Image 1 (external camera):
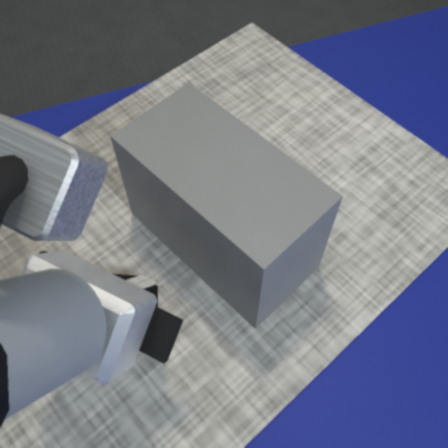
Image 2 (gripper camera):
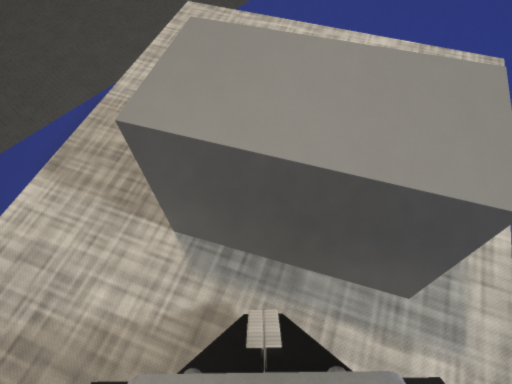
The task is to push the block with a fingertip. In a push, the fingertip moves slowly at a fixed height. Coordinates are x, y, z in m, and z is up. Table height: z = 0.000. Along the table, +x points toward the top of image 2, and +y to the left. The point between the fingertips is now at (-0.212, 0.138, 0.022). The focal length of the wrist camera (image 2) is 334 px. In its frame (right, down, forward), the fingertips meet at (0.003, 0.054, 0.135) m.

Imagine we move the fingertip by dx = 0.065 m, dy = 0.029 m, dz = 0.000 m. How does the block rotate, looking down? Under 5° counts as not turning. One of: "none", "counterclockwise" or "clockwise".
clockwise

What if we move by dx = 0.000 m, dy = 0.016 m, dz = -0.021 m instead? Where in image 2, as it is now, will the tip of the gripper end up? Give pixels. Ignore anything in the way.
(229, 334)

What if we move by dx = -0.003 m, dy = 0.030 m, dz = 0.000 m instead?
(189, 332)

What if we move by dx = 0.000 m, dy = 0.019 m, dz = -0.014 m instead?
(220, 331)

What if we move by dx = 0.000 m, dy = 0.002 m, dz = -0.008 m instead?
(258, 328)
